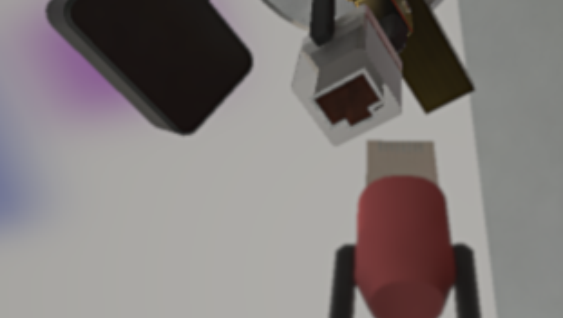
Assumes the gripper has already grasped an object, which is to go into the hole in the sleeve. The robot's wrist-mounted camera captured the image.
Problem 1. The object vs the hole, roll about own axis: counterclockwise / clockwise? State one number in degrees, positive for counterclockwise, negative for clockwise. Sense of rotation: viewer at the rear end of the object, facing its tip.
-31
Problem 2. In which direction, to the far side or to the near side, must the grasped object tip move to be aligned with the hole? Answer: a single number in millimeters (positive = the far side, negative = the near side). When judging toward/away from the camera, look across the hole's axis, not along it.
5
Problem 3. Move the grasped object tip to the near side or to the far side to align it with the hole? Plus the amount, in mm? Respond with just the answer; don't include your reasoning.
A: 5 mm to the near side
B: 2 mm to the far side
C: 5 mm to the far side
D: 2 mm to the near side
C
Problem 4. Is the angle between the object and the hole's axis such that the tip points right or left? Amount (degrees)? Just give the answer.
1° left
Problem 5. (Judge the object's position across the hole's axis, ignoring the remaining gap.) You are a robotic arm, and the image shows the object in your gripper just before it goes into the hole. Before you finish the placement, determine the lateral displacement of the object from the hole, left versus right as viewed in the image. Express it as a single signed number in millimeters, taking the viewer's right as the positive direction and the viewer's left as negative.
+11 mm
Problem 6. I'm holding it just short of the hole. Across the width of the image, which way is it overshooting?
To the right.
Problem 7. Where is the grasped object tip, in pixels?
[399, 156]
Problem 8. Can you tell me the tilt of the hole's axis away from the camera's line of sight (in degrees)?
29
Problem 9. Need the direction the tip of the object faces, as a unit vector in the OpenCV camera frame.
[-0.04, -0.67, 0.74]
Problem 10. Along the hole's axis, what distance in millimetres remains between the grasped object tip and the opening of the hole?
29 mm
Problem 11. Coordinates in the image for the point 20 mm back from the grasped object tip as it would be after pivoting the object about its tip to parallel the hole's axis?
[399, 227]
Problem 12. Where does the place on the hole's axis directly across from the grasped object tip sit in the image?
[338, 177]
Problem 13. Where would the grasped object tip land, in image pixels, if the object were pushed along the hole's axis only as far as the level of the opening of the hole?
[399, 79]
